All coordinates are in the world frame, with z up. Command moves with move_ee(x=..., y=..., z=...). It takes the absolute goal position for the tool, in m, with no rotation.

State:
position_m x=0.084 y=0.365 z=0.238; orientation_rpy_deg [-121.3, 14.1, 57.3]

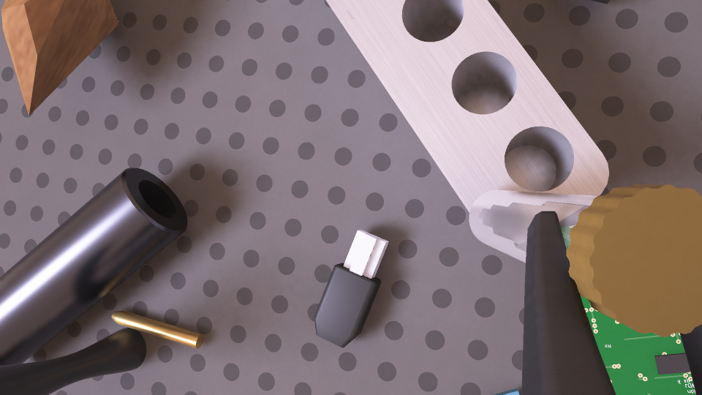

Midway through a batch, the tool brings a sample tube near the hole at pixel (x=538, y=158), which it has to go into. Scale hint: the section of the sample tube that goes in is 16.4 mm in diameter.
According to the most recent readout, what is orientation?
[-121.3, 14.1, 57.3]

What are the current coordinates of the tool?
x=0.084 y=0.365 z=0.238
